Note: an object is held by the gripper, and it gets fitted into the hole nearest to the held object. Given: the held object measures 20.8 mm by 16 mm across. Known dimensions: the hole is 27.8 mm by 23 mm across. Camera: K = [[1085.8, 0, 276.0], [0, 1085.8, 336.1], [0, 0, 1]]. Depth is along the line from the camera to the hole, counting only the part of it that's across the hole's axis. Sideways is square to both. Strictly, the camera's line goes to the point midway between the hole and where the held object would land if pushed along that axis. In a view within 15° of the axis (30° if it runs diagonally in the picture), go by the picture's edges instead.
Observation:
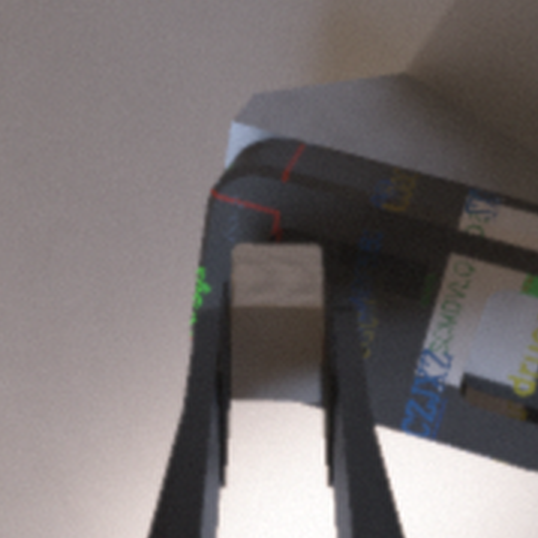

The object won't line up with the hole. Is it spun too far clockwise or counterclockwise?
It's spun 8° too far counterclockwise.
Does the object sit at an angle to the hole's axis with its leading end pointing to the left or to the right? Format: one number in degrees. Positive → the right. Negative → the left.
-15
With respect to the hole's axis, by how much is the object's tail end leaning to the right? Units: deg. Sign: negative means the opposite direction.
15
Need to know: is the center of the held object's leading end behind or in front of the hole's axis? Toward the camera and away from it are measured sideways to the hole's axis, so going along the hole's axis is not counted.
In front
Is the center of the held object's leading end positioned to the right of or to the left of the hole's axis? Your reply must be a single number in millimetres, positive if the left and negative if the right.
8
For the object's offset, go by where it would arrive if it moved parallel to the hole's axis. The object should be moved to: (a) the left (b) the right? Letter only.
b
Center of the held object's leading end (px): [276, 291]
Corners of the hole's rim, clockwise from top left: [271, 222], [390, 255], [360, 373], [250, 341]
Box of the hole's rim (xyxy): [250, 222, 390, 373]
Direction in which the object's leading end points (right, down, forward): [0.00, -0.57, 0.82]
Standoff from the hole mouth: 6 mm
